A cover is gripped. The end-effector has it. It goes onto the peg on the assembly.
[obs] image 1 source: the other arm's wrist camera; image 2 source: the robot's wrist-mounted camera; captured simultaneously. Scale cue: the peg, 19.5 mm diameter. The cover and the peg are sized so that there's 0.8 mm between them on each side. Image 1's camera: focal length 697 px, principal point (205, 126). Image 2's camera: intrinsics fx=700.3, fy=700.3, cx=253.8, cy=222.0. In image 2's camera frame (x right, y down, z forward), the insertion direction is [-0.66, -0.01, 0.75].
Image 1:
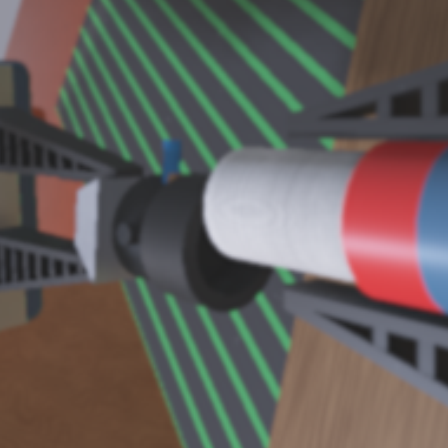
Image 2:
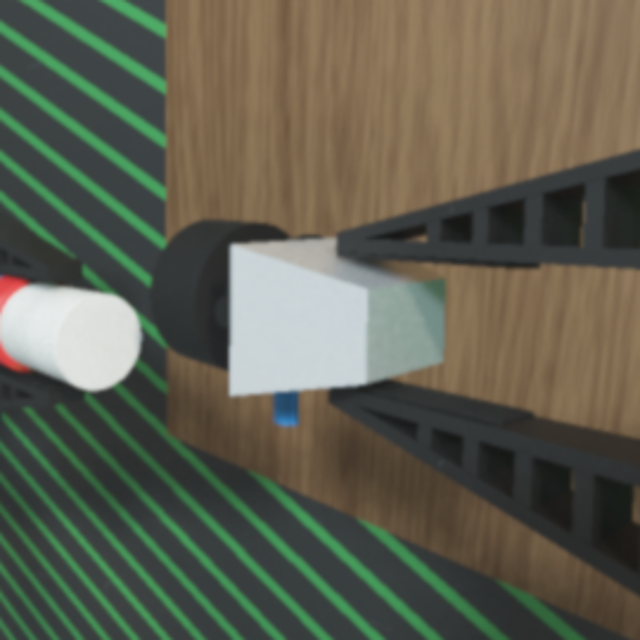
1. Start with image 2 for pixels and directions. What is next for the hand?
Move the cover 14.7 mm down in the image and 11.0 mm closer to the camera. Then push it straight on.
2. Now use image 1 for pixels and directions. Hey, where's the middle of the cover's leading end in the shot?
(235, 245)
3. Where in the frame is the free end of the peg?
(246, 202)
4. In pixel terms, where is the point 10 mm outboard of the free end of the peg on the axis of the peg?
(208, 198)
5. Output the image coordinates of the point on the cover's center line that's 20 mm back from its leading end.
(175, 231)
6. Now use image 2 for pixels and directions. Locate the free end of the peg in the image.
(100, 341)
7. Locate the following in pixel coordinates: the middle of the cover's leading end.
(208, 289)
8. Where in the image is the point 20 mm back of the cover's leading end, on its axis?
(277, 302)
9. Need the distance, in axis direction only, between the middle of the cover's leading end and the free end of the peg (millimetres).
17.8
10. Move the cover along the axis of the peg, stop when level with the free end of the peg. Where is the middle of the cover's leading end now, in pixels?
(158, 282)
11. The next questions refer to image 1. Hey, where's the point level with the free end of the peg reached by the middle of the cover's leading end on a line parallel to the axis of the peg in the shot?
(299, 257)
